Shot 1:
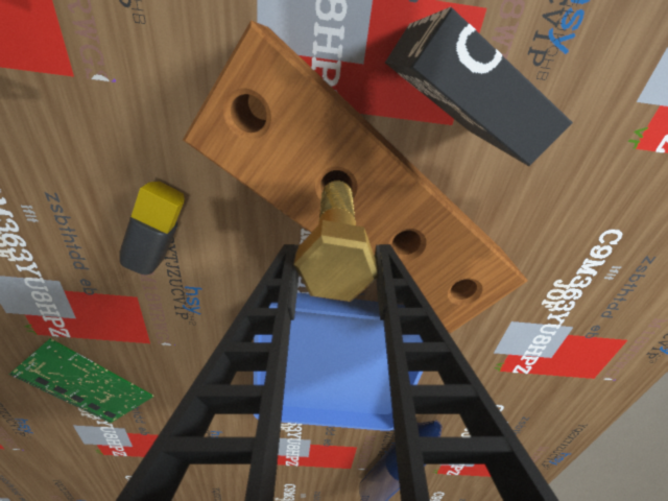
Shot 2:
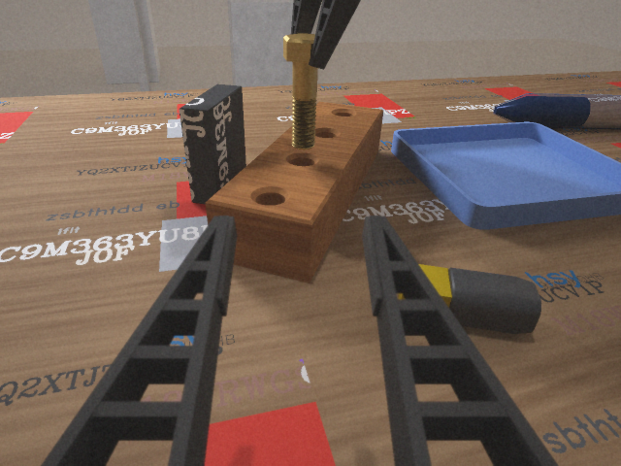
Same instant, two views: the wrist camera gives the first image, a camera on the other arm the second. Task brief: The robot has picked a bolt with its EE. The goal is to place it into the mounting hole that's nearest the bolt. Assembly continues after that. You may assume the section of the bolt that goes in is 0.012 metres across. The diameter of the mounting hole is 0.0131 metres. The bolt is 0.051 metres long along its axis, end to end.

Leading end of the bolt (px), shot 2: x=303, y=145
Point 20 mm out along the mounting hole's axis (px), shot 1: x=336, y=208
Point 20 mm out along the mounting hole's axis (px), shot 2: x=303, y=121
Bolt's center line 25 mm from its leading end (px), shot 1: x=336, y=225
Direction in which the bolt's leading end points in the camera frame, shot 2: [-0.02, 0.84, 0.54]
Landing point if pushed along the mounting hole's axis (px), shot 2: x=303, y=159
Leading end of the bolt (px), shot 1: x=337, y=195
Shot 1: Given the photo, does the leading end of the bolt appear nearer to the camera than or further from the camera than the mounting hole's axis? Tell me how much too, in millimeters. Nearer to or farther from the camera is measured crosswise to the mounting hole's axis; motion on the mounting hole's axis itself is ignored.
0 mm
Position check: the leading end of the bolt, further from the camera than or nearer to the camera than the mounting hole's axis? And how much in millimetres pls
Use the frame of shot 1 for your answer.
0 mm
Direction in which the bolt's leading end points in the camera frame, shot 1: [0.00, -0.53, 0.85]
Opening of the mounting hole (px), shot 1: x=336, y=187
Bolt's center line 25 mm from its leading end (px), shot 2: x=304, y=95
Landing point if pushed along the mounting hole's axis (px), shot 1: x=337, y=188
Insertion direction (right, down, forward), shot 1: [0.00, -0.53, 0.85]
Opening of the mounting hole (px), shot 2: x=302, y=159
